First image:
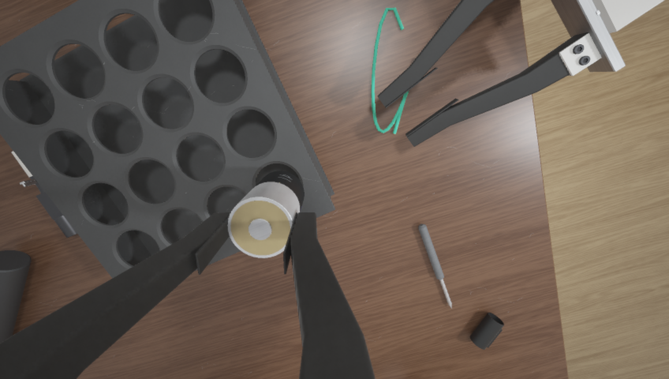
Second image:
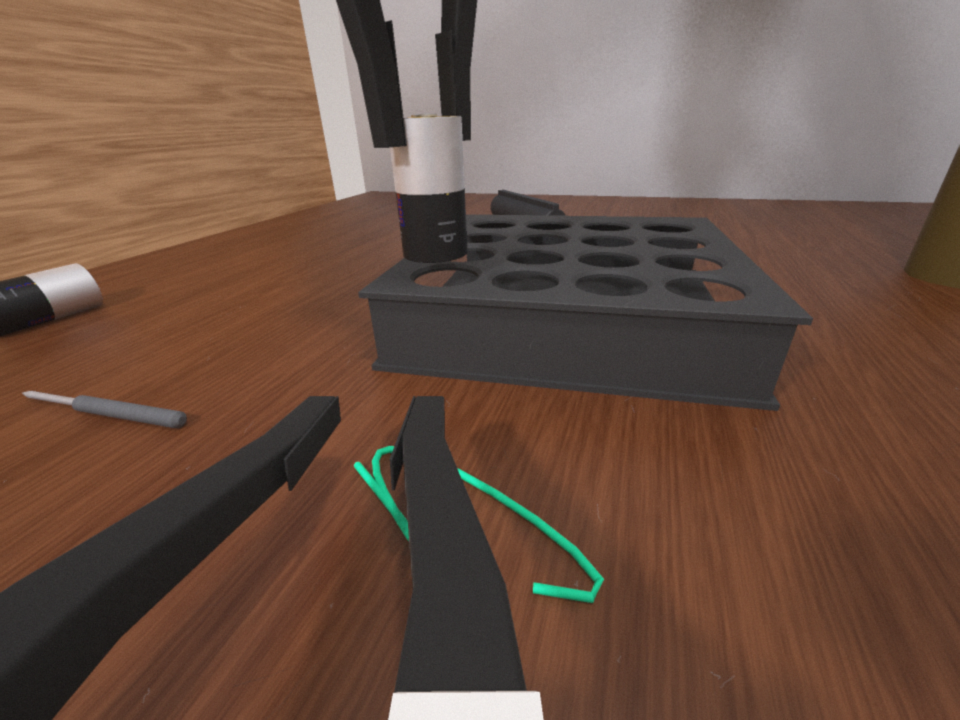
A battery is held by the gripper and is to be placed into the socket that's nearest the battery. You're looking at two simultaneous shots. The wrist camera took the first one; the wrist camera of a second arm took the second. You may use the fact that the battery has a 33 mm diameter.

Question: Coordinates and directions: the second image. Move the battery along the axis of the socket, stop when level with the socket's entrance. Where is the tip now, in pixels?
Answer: (437, 276)
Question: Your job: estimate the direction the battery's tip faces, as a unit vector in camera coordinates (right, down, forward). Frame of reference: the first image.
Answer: [-0.01, -0.27, 0.96]
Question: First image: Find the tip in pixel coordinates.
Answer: (281, 193)
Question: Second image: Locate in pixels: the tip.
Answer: (435, 253)
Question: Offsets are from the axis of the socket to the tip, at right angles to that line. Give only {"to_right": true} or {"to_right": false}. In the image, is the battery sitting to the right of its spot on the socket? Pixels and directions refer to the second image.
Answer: {"to_right": false}
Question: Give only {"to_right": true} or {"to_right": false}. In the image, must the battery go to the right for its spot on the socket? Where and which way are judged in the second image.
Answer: {"to_right": true}
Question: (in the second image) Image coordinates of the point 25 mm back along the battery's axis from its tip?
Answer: (431, 202)
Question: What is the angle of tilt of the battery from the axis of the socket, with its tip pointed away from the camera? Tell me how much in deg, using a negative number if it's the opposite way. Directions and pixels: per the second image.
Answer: 0.0
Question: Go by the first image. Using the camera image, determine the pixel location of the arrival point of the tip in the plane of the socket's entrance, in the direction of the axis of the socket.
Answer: (283, 189)
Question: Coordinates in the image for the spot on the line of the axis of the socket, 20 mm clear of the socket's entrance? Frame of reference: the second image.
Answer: (443, 236)
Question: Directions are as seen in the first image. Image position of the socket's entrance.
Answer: (277, 186)
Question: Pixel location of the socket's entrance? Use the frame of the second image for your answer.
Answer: (446, 274)
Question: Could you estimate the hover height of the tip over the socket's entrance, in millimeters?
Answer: 11.7
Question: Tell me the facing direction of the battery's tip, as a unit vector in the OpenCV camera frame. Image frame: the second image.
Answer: [0.03, 0.87, 0.49]
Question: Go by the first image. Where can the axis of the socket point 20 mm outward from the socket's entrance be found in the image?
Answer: (272, 194)
